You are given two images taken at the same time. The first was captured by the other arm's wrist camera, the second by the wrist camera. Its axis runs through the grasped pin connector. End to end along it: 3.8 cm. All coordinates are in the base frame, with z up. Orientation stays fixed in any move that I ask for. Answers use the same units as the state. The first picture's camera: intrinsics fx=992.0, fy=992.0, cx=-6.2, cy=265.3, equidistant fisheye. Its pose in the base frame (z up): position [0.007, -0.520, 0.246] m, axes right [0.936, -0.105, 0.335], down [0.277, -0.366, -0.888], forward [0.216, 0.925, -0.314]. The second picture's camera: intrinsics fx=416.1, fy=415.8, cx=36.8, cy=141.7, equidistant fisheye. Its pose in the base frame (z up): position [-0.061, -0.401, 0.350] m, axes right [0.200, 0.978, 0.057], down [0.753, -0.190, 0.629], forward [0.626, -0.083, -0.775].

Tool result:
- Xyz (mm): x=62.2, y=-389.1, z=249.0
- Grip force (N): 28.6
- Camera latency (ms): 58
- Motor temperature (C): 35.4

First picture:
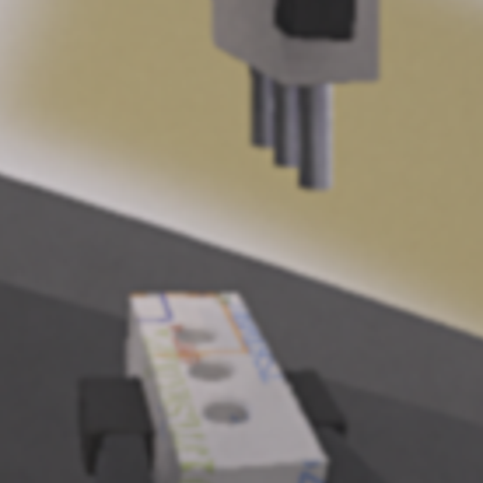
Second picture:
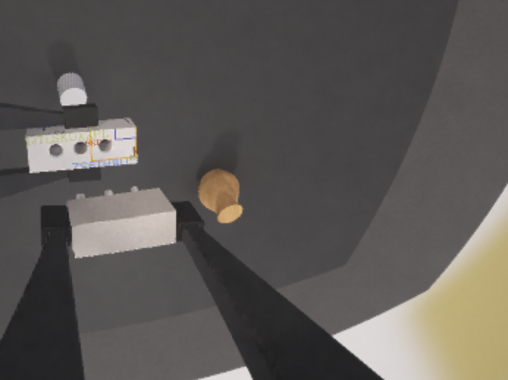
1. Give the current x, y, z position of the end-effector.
x=62.2, y=-389.1, z=249.0
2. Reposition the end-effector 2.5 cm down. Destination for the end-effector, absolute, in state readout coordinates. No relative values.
x=62.2, y=-389.1, z=224.0
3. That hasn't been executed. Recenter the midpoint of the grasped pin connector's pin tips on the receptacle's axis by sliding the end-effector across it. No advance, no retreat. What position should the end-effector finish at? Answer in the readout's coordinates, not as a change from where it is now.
x=50.2, y=-396.6, z=244.5
